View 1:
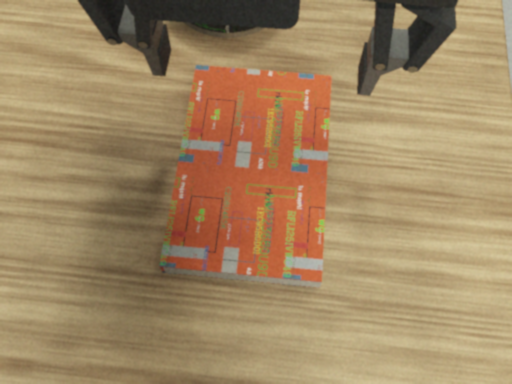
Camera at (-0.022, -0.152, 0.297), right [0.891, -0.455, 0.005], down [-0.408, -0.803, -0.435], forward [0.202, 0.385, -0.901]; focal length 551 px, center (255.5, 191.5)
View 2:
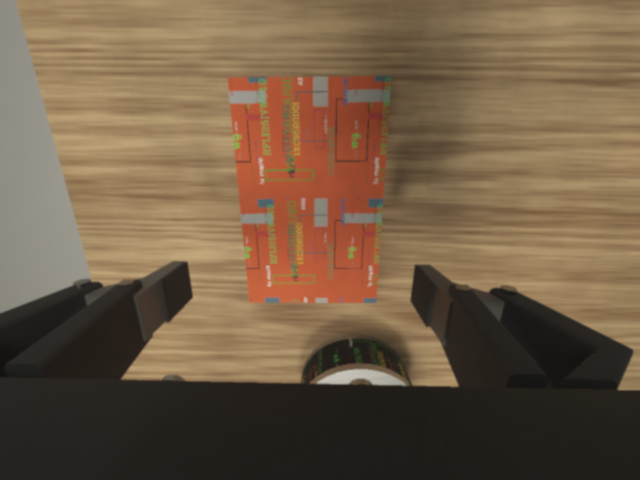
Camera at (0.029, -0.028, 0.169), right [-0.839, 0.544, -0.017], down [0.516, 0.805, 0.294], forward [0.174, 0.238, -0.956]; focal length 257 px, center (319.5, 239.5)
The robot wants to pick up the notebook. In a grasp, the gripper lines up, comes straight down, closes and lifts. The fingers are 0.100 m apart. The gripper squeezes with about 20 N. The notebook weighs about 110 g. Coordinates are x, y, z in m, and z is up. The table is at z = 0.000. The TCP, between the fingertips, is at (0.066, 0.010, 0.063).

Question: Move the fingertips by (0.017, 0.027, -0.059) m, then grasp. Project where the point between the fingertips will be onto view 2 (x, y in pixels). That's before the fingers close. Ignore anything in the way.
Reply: (309, 285)

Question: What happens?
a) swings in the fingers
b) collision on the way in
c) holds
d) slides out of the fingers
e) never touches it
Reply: c

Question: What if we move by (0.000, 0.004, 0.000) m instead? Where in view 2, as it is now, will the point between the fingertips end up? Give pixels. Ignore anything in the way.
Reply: (305, 287)

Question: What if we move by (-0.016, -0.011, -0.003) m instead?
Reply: (318, 241)

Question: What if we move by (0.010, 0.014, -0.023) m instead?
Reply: (303, 290)

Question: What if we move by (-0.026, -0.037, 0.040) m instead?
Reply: (289, 188)

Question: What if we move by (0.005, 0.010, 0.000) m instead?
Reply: (304, 303)

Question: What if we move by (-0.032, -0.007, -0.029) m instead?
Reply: (347, 216)

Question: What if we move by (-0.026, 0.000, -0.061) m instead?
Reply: (341, 220)

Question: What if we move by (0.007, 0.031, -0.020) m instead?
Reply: (325, 313)
